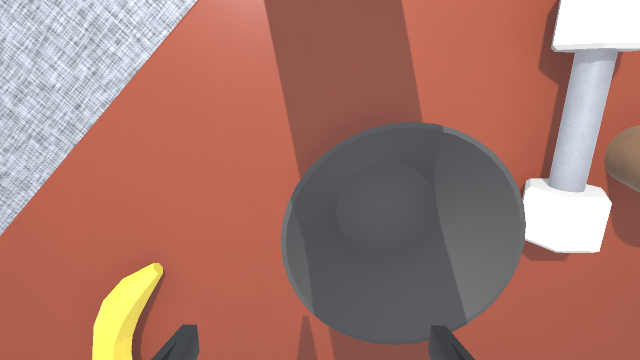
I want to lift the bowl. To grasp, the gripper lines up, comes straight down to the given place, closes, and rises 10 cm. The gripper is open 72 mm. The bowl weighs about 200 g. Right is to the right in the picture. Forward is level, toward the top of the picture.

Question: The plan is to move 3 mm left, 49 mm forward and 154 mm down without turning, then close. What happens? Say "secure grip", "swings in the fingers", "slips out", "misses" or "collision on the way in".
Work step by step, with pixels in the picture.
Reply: Open fingertips: (257, 118) and (363, 119)
Their height above the table: 43 mm
Way in: a finger hits the bowl at (368, 129).
Answer: collision on the way in
